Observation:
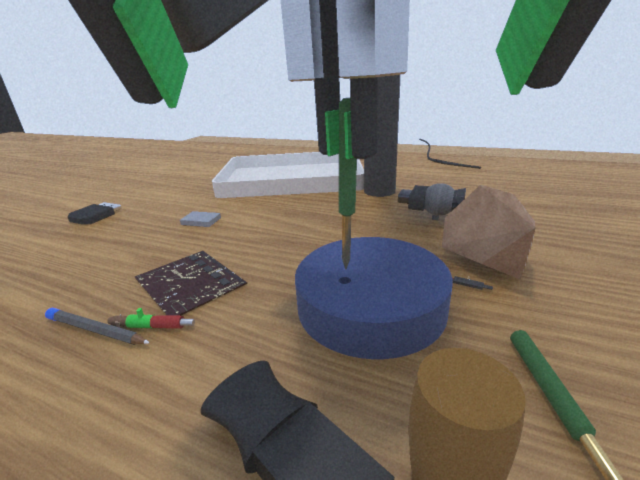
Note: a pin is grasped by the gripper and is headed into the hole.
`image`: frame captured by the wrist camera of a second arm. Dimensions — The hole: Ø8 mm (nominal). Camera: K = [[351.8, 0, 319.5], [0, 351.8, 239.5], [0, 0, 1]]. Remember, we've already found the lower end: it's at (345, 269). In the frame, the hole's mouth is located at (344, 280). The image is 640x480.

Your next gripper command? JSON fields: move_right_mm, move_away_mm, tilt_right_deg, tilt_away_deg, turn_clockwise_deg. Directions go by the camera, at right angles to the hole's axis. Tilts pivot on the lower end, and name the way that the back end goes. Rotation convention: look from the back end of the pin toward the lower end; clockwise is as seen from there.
{"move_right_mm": -0.9, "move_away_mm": -3.8, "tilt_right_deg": -2, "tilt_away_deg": 2, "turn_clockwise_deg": 0}

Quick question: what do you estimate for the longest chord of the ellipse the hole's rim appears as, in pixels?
13

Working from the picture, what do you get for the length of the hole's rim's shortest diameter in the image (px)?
7

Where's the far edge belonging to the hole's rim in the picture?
(344, 276)

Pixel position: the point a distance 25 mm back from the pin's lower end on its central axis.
(346, 234)

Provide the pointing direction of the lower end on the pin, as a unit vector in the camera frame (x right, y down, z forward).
[0.02, 0.87, 0.49]

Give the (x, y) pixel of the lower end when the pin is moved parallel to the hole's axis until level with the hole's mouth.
(346, 277)

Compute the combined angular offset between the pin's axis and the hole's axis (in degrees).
3
